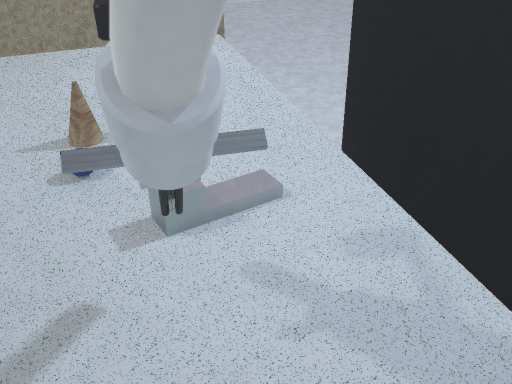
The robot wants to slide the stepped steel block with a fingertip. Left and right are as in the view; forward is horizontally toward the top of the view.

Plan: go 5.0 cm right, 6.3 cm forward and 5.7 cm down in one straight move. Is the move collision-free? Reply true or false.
true
